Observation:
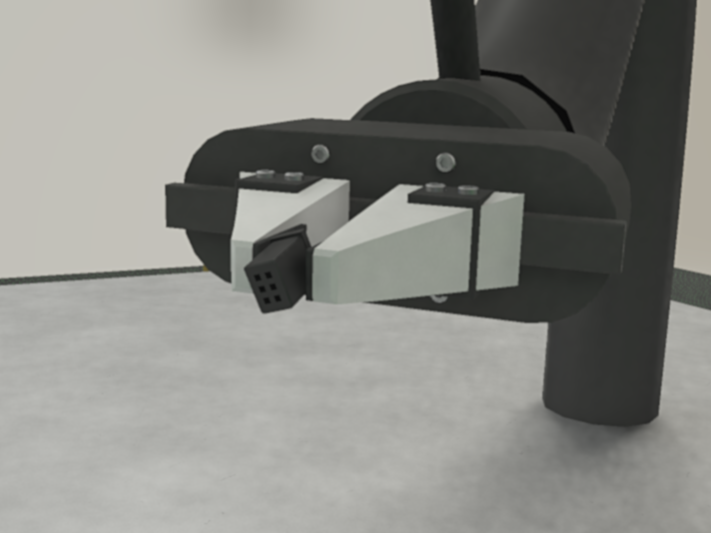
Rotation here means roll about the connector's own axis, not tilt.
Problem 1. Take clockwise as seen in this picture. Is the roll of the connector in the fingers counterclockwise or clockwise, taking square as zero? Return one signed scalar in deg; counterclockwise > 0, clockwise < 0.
18
